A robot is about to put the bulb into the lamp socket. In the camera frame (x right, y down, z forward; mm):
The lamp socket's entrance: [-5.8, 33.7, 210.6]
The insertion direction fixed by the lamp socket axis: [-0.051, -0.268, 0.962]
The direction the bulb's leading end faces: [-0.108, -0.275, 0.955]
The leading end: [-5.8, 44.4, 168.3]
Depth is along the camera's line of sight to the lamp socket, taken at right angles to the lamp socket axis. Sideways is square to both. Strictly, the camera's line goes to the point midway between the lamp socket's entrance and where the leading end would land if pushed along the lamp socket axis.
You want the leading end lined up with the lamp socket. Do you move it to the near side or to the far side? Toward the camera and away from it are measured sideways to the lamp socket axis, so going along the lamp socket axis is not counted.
far side
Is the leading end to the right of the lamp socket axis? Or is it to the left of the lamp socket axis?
left
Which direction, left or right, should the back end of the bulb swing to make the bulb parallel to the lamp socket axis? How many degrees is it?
left, 3°
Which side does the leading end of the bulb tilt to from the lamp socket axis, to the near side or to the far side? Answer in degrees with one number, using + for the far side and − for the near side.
-1
